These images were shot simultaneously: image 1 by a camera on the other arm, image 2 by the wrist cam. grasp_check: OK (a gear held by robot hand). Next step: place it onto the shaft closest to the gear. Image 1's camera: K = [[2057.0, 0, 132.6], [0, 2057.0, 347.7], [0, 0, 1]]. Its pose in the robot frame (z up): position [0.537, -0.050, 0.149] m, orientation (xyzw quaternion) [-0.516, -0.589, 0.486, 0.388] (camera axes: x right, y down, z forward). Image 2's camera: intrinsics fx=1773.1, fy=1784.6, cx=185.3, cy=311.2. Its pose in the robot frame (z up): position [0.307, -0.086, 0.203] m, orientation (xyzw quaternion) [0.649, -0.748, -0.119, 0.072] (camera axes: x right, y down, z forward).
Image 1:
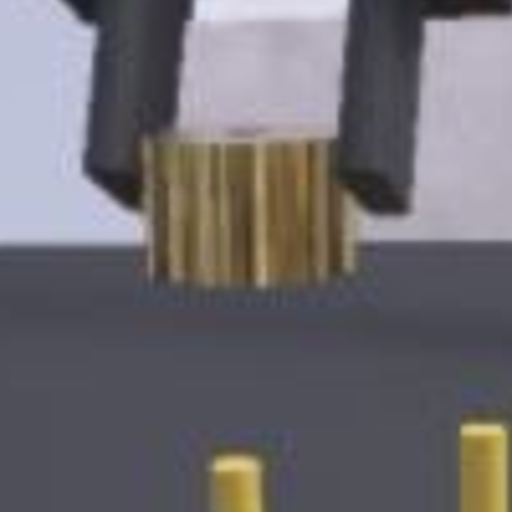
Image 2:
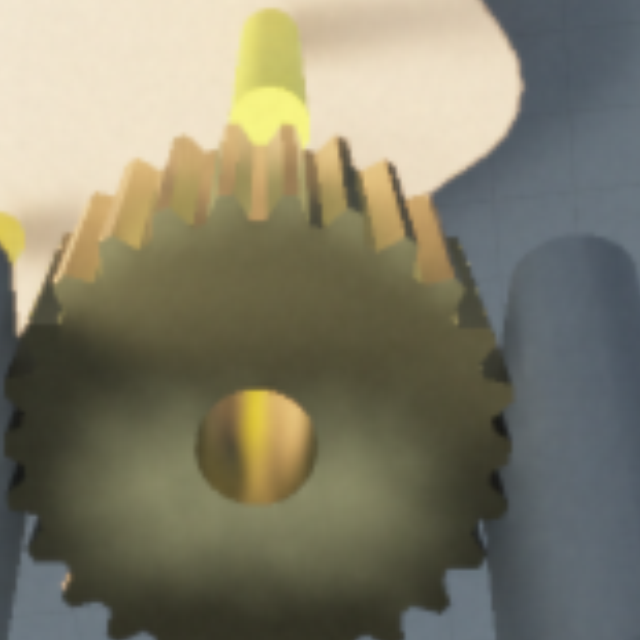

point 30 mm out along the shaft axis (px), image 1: x=227, y=234
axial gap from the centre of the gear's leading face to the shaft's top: 23.9 mm
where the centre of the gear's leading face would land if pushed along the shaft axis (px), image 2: x=261, y=247
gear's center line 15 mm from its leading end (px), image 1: x=248, y=153
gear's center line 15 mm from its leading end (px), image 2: x=256, y=430
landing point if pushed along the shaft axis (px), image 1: x=256, y=445
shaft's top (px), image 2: x=269, y=128
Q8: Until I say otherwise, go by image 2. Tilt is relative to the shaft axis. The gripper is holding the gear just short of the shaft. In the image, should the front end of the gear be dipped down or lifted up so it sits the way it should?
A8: down
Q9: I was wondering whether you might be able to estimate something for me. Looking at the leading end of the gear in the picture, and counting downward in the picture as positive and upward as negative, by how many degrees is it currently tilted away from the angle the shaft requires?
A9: -2°
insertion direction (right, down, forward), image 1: [0.04, 0.97, 0.23]
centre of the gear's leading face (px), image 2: x=258, y=340
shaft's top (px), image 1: x=235, y=464
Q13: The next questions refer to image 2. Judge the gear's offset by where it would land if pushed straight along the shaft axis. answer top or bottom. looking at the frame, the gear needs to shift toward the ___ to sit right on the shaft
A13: top
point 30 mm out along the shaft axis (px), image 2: x=268, y=221
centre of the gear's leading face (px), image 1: x=250, y=268
